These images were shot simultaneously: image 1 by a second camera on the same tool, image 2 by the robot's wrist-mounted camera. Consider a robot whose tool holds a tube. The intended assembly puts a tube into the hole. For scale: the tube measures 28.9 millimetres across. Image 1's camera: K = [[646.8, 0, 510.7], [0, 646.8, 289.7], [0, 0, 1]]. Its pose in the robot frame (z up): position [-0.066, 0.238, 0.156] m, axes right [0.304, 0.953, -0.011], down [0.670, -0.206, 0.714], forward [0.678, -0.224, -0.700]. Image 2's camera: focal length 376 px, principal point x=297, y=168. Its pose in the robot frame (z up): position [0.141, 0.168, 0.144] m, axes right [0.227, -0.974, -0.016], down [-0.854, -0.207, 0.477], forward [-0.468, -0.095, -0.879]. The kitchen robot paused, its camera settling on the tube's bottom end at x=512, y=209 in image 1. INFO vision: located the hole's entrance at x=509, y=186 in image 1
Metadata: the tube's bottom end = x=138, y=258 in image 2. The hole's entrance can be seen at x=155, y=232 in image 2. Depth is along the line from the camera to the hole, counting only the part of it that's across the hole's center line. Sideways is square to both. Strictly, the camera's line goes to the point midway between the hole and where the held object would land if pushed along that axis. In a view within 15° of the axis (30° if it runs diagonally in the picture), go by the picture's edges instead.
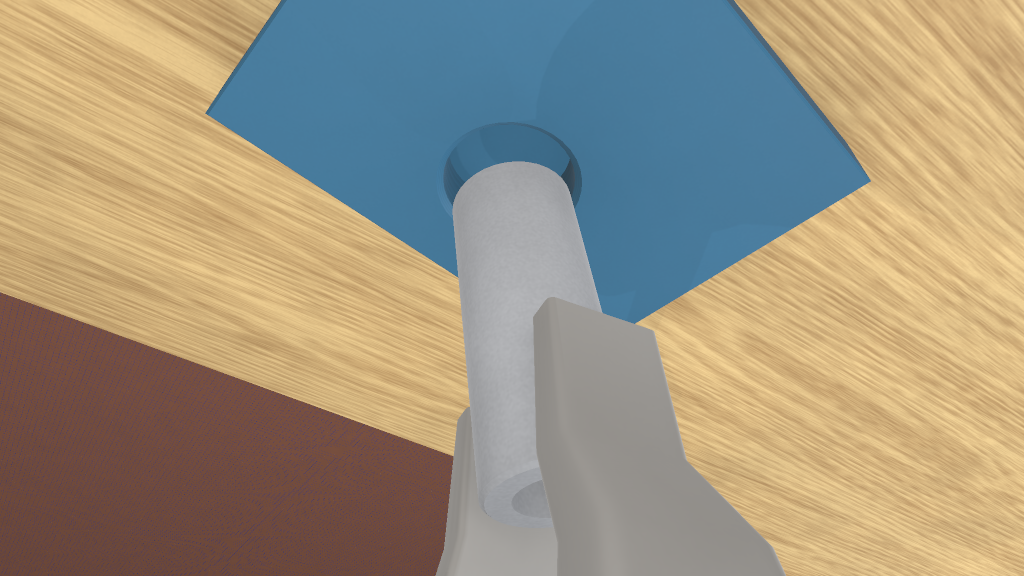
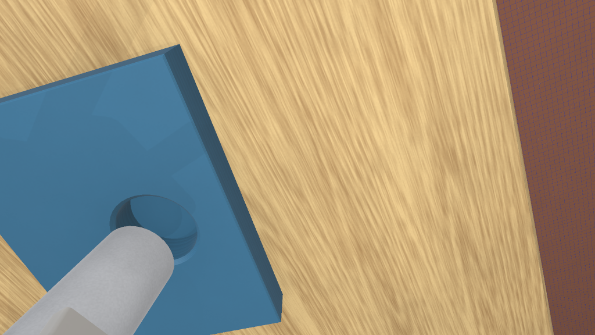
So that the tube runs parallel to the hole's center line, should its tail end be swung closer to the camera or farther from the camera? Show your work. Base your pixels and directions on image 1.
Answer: If it were straight, the tube would be seen about 38° from end-on
It's seen about 43° from end-on
Its tail end leans 43 - 38 = 5° farther from the camera, so its leading end points closer to the camera
So: closer
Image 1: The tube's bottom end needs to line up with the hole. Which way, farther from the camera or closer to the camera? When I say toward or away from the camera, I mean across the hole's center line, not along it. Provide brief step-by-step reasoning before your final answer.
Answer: Image 1: leading end at x=512, y=209, hole at x=509, y=186
Image 2: leading end at x=138, y=258, hole at x=155, y=232
Let g be the gap along the axis, d the offset away from image 1's camera, and s the offset to the right in image 1
s ≈ 0.9 mm
In image 1 it looks 5.4 mm out along the axis: 0.59 g + 0.8 d = 5.4
In image 2 it looks 11.4 mm out along the axis: 0.68 g - 0.73 d = 11.4
Solving: g = 13.4 mm, d = -3.1 mm
So: farther
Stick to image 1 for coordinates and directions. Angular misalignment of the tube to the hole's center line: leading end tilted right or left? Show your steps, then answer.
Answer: Leading end at x=512, y=209
30 mm back along its center line: x=529, y=304
If it were straight, that would be at x=510, y=298
The difference has a component of 18.6 px right
At about 4.73 px/mm, that's 18.6 / 4.73 = 3.9 mm
Its tail end leans asin(3.9 / 30) = 7° that way, so its leading end points left
So: left
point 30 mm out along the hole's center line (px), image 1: x=507, y=265
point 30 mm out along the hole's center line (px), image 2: x=125, y=285
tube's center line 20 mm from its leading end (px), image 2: x=110, y=292
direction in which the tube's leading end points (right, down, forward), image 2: [0.09, -0.36, 0.93]
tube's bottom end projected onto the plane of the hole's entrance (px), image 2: x=150, y=236
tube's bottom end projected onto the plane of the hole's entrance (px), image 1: x=512, y=176
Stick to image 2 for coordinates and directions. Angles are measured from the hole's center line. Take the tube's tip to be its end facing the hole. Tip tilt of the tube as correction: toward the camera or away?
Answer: As correction, the tip should be tilted 4° toward the camera.
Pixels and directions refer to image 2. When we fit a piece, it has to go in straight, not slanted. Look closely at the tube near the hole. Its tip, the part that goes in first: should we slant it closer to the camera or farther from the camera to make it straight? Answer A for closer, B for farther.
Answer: A
